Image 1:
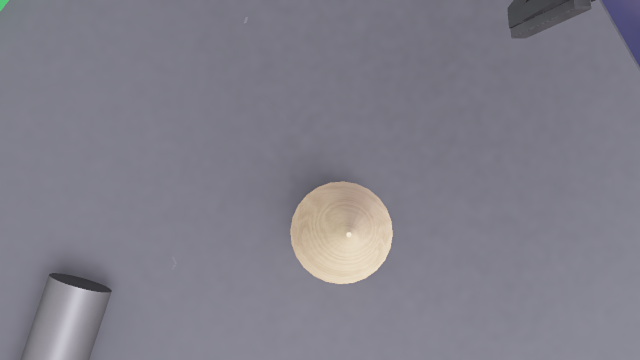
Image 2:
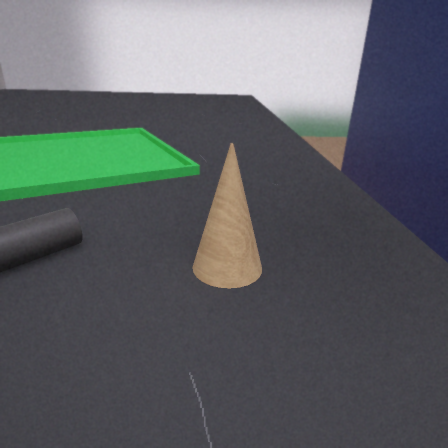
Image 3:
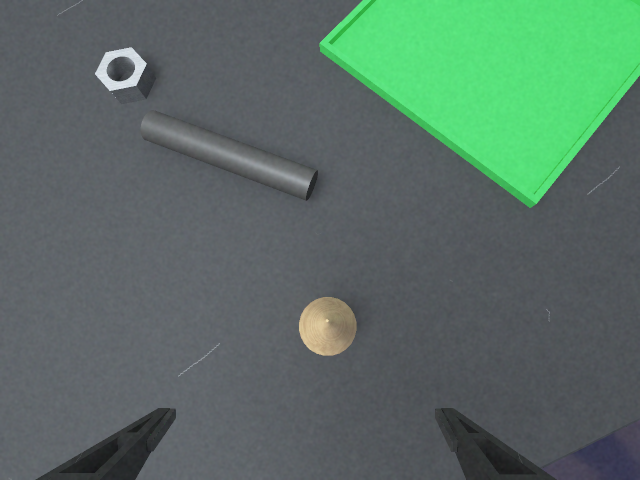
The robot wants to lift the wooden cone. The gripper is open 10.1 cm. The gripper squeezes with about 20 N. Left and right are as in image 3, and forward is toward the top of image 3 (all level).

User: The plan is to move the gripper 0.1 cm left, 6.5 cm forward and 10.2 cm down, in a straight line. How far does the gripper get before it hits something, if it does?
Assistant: All the way

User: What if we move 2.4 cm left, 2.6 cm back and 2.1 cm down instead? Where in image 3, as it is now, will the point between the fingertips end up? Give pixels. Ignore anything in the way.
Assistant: (251, 470)

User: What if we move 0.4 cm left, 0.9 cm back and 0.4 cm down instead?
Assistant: (295, 434)

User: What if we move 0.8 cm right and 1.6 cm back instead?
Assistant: (324, 457)

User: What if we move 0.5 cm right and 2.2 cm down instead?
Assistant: (319, 404)

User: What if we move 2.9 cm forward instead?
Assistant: (305, 336)

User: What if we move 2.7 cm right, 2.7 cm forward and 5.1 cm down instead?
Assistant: (362, 341)

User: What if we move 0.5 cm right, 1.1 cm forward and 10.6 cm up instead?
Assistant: (299, 451)
